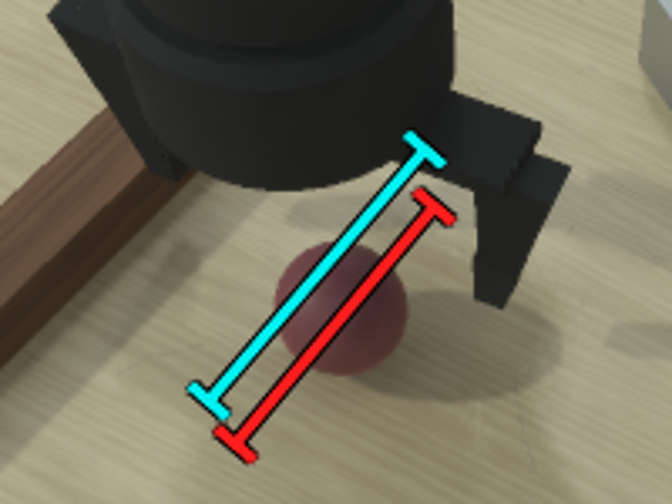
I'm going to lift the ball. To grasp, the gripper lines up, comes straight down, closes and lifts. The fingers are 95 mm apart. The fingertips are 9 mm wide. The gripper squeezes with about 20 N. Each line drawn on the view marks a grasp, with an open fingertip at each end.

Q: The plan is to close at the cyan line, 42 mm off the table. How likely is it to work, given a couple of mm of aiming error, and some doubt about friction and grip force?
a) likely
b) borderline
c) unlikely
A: c
